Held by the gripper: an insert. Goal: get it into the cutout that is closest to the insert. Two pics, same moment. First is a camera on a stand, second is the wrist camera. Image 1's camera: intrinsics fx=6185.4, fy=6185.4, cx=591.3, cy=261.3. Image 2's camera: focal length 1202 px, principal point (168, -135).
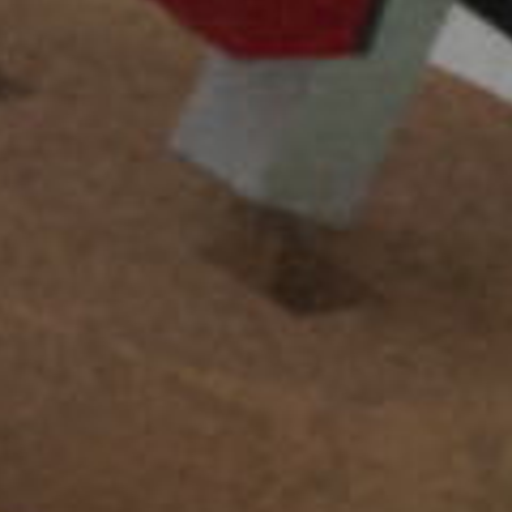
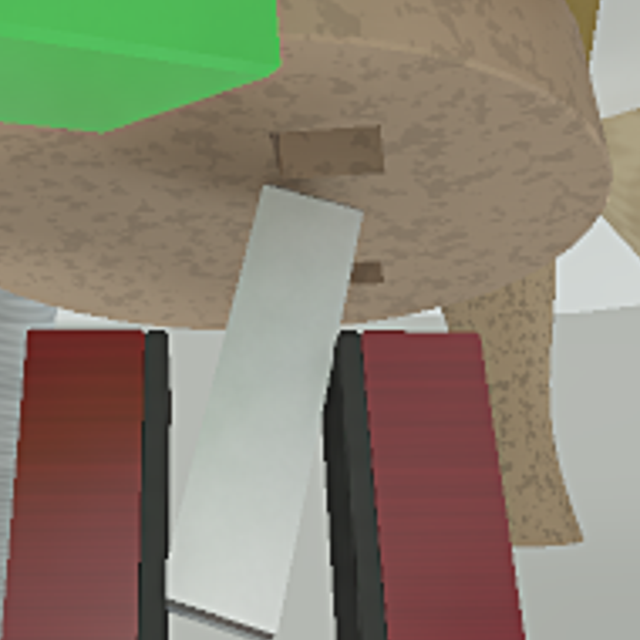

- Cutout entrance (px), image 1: (292, 275)
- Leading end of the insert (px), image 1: (254, 194)
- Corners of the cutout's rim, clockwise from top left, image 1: (190, 251), (287, 234), (393, 299), (298, 318)
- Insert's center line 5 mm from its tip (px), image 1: (284, 129)
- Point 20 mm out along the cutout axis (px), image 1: (372, 14)
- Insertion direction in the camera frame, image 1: [-0.29, 0.89, 0.36]
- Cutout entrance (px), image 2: (328, 153)
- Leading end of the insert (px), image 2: (310, 210)
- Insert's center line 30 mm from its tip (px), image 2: (234, 539)
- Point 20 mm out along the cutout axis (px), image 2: (345, 369)
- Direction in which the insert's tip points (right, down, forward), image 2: [0.28, -0.79, 0.54]
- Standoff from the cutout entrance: 3 mm
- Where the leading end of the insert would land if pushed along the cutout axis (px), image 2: (308, 185)
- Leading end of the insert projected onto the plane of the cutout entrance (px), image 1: (244, 226)
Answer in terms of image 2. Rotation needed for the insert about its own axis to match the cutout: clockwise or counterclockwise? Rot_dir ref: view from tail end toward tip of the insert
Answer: Counterclockwise
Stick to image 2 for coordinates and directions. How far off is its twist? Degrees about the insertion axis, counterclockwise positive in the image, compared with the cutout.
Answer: -9.7
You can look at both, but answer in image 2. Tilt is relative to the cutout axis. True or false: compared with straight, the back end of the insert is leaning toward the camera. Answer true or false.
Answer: false
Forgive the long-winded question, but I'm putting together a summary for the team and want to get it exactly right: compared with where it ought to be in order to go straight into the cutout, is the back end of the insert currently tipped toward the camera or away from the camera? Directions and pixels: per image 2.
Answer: Away
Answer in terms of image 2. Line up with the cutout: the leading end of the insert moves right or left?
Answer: Right
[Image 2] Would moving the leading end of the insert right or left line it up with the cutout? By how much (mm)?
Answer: Right, 2 mm
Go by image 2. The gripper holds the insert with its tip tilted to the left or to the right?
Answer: The tip is tilted to the right.
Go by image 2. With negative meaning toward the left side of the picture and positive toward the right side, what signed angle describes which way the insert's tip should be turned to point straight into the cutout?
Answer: -16.2°
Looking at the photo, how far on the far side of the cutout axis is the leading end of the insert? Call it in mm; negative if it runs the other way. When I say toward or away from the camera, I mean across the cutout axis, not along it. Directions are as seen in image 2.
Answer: 7
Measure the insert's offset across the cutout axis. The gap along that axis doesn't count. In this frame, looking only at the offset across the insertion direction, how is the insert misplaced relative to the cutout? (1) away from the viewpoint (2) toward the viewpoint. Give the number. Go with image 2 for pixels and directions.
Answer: 1
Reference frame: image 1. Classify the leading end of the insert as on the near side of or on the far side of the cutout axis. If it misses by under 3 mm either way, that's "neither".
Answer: Far side
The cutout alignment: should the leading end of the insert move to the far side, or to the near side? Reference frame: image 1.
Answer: Near side
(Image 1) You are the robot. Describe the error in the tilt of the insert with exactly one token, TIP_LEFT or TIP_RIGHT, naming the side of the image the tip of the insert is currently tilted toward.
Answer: TIP_LEFT
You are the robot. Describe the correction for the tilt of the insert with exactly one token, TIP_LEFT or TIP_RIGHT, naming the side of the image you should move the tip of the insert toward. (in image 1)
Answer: TIP_RIGHT
